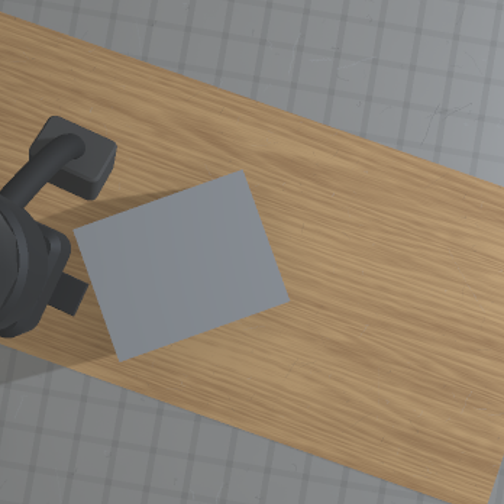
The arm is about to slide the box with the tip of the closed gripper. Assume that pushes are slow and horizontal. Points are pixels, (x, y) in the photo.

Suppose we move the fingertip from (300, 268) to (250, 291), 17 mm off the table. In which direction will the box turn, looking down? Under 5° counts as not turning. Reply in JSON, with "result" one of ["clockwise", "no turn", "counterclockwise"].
{"result": "clockwise"}
